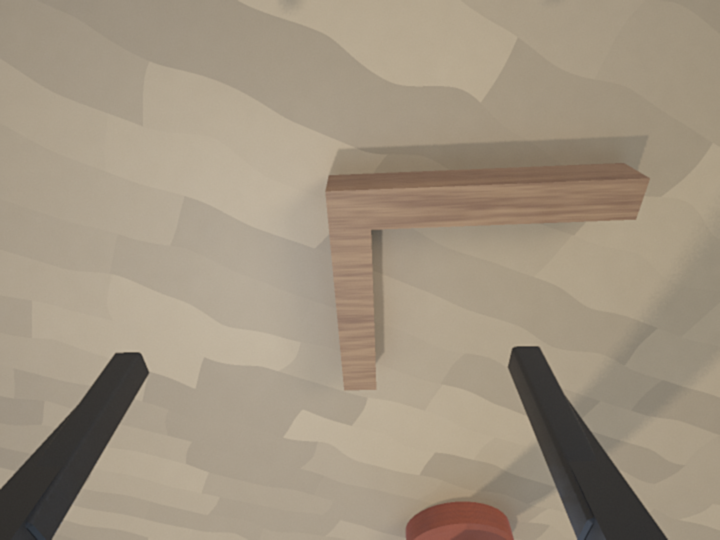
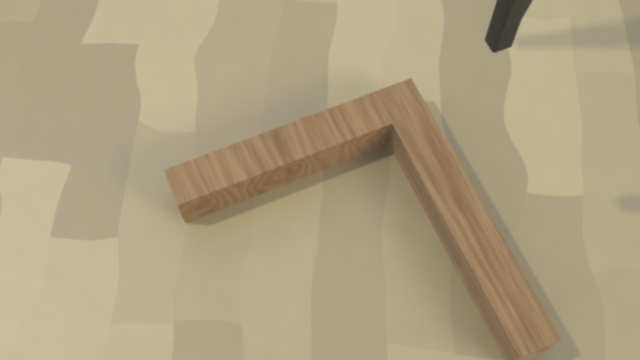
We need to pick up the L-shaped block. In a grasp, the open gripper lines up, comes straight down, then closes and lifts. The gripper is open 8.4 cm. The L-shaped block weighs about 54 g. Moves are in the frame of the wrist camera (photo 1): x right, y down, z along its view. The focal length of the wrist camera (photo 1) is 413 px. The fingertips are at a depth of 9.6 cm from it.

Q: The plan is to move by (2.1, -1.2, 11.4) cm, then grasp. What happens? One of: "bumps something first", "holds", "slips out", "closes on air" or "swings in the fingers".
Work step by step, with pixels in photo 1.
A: Open fingertips: (303, 288) and (469, 285)
Their height above the table: 1.2 cm
Way in: clear.
The fingers overlap it by 0.8 cm from their tips.
Width at the pads: 1.8 cm
Once gripped, the pads press on it head-on.
Weight: about 54 g
Center of mass: (419, 249), 3.8 cm horizontally from the middle of where it's gripped
The pads can hold that.
Answer: holds

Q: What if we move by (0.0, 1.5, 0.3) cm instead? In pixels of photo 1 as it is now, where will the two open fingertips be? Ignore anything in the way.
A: (153, 421) and (504, 417)

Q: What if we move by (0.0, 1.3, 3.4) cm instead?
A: (201, 379) and (470, 376)

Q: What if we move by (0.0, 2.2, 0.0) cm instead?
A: (146, 457) and (508, 453)

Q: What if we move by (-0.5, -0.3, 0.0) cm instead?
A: (126, 349) and (487, 343)
